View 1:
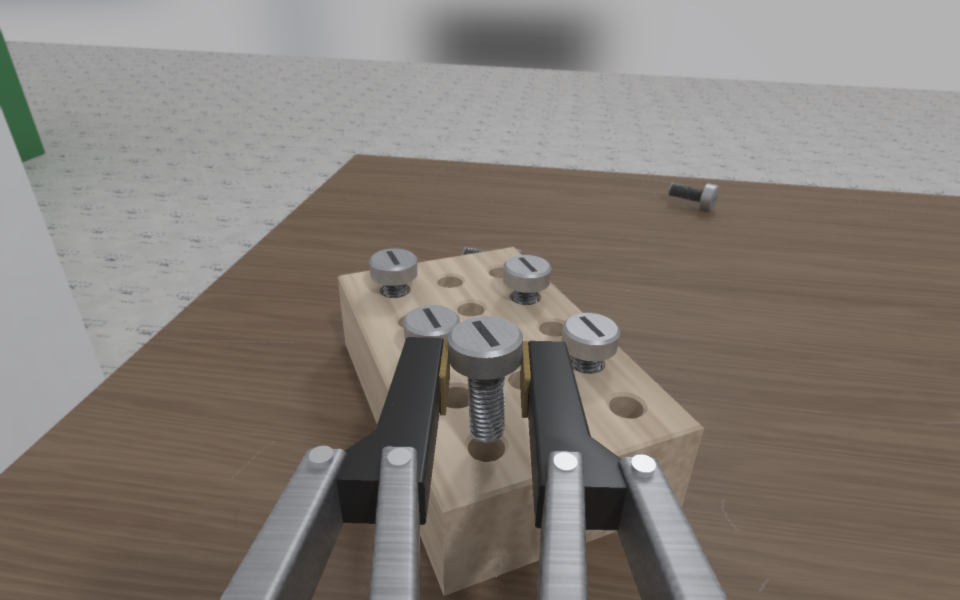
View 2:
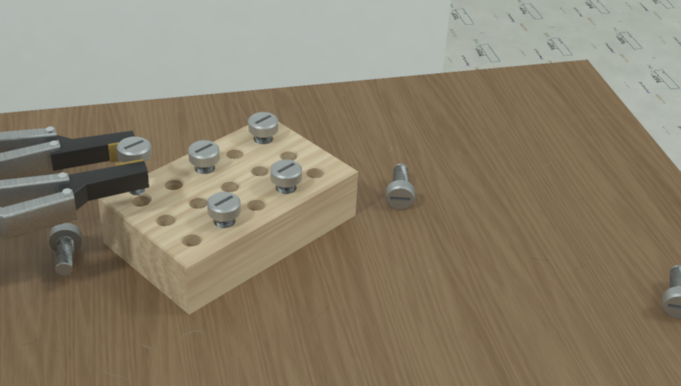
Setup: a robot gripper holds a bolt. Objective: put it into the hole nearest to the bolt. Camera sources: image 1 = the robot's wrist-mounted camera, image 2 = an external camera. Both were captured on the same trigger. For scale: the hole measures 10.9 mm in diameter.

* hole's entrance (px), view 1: [486, 445]
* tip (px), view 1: [487, 431]
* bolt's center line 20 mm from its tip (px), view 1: [486, 372]
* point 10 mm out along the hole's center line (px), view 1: [487, 418]
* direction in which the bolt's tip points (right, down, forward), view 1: [0.01, 0.87, 0.49]
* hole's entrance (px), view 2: [140, 199]
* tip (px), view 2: [137, 191]
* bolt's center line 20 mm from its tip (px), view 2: [135, 162]
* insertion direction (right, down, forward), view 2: [-0.04, 0.79, 0.61]
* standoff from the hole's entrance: 7 mm
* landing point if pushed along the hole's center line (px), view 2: [137, 200]
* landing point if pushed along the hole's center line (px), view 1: [486, 449]
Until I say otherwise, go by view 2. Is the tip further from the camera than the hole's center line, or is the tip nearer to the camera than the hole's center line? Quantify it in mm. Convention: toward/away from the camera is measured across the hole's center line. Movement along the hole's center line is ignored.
0 mm
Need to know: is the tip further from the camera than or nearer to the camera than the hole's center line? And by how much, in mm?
0 mm
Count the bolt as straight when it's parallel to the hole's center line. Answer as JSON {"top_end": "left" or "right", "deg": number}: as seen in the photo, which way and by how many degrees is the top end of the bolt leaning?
{"top_end": "right", "deg": 2}
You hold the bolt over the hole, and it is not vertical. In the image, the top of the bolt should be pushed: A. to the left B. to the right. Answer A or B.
A
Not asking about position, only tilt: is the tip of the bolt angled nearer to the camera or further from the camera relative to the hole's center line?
nearer
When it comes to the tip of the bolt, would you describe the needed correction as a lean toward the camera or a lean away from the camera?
Away
